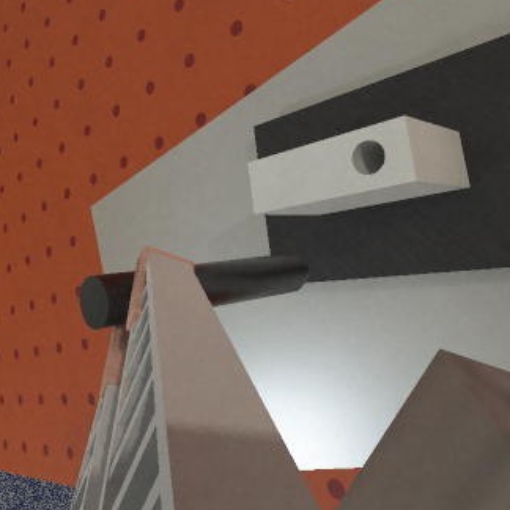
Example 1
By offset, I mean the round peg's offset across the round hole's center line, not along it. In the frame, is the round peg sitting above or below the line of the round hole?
Below
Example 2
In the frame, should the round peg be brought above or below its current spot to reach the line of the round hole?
Above
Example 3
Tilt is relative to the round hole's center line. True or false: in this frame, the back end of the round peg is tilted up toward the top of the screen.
False
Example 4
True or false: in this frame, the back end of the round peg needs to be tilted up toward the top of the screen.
True
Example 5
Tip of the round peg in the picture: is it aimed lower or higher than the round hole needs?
higher
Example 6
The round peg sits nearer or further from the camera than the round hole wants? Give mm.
Further, 6 mm.
